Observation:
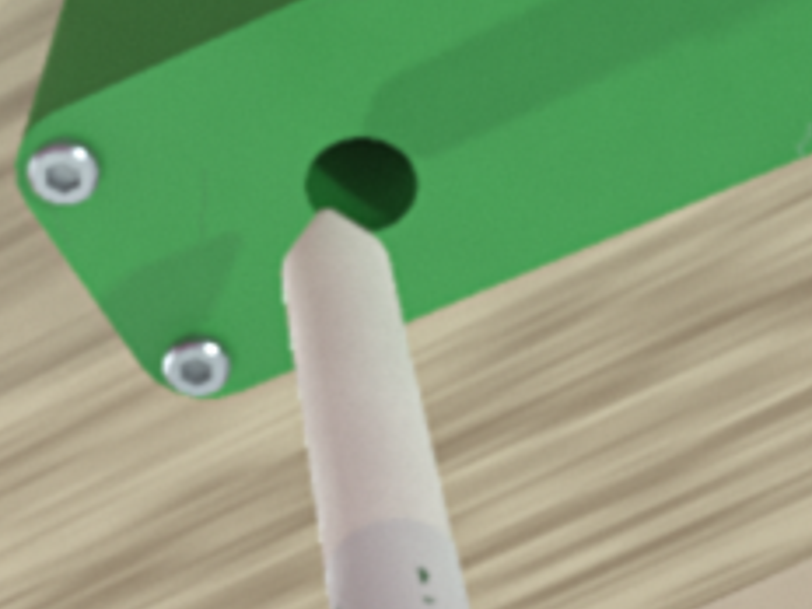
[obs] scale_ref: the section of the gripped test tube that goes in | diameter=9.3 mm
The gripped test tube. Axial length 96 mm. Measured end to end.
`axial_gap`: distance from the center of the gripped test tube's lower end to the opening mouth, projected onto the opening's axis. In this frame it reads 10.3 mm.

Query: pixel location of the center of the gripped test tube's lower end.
(326, 221)

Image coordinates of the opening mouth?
(361, 185)

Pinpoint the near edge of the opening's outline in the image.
(363, 136)

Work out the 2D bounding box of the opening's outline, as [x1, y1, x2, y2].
[305, 136, 418, 233]

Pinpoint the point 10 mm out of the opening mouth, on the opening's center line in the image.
(360, 242)

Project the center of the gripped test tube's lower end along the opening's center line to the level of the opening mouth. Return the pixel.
(329, 162)

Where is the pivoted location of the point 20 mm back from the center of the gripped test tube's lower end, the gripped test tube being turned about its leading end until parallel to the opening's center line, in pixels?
(320, 351)

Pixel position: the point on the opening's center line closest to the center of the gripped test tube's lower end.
(360, 244)

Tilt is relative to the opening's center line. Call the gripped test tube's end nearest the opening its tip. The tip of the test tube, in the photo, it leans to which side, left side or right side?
left

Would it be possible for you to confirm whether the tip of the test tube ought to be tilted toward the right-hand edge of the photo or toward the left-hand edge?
It ought to be tilted toward the right-hand edge.

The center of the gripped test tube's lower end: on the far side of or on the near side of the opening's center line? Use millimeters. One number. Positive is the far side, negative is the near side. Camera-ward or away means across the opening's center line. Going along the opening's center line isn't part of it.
-2.4

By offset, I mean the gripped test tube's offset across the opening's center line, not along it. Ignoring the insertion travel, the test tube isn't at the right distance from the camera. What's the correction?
Move it farther from the camera.

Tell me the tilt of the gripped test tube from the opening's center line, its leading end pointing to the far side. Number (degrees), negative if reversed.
1
